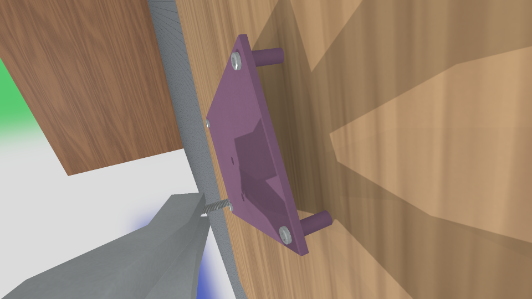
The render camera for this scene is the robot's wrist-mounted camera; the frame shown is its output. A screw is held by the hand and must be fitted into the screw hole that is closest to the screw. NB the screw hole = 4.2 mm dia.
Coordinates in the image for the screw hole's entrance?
(242,197)
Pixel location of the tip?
(229,202)
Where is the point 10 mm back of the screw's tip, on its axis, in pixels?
(208,208)
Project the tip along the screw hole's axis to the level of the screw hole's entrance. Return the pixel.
(242,197)
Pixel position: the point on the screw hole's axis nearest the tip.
(229,202)
